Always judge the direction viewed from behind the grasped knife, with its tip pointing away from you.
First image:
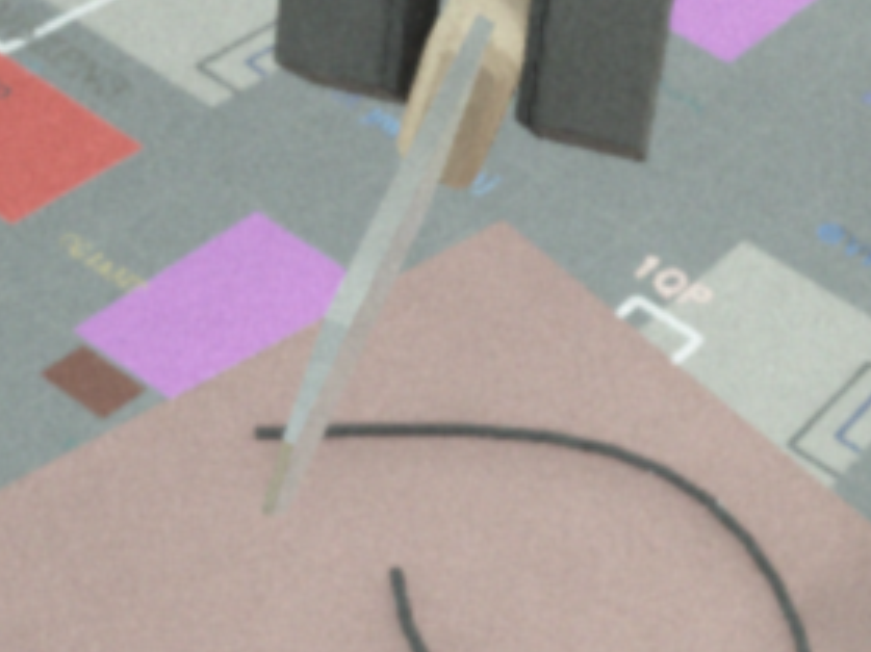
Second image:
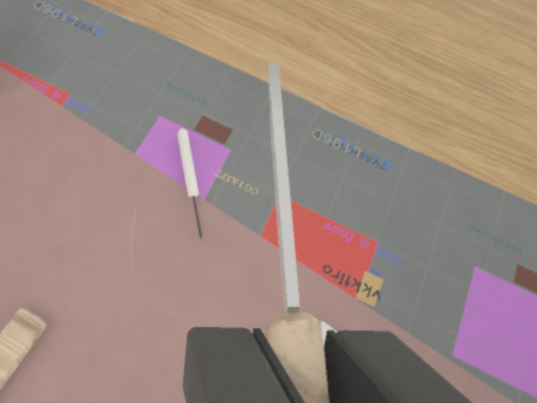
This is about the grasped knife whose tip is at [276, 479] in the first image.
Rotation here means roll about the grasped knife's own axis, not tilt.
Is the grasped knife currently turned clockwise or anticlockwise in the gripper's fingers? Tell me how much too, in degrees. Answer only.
anticlockwise, 19°
